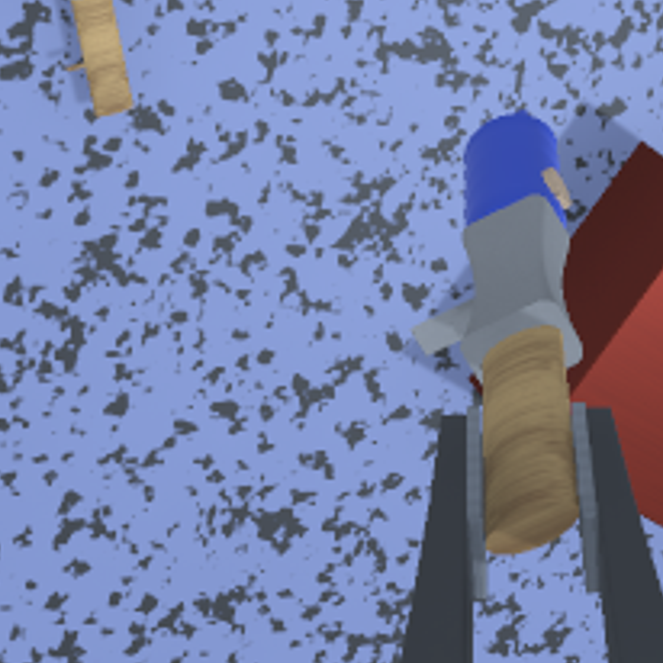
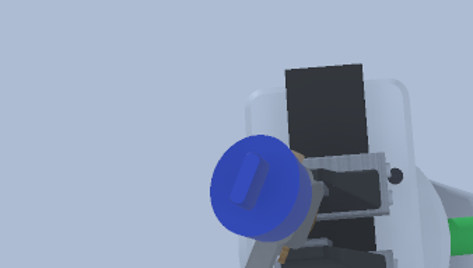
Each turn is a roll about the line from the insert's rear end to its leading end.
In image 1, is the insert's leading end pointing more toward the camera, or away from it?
away
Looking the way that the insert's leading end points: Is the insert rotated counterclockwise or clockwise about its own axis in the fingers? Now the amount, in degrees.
25° counterclockwise
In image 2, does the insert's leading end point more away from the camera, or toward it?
toward
